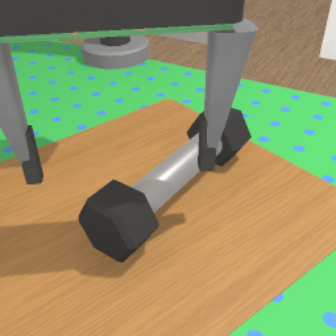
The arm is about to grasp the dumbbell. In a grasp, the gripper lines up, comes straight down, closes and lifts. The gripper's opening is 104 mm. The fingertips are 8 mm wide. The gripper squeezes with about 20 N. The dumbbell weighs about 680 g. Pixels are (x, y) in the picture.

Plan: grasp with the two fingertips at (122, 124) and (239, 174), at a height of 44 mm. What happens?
The fingers miss it, and close on air.
